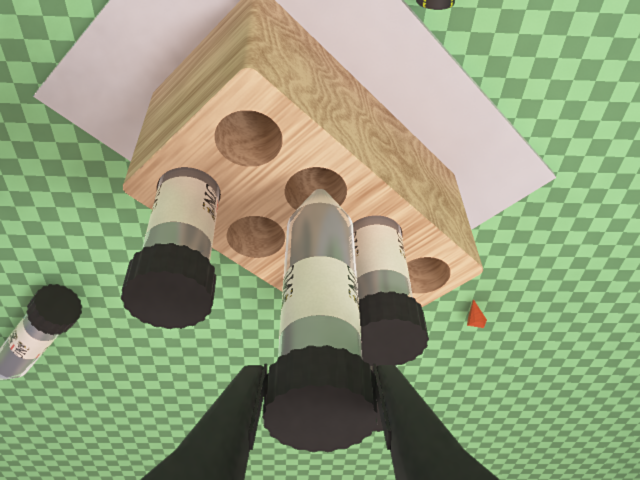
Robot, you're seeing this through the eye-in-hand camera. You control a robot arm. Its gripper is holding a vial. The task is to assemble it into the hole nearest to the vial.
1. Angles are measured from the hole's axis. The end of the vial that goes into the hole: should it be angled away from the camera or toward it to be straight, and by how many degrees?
Toward the camera, 5°
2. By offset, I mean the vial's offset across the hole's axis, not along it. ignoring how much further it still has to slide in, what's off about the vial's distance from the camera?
it's too close
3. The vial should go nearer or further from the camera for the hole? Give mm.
Further, 3.8 mm.
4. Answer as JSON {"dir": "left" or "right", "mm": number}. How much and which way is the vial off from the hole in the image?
{"dir": "right", "mm": 1.8}
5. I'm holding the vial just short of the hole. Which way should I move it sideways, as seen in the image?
Left.
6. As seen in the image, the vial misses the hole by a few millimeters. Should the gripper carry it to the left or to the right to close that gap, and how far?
To the left, 1.8 mm
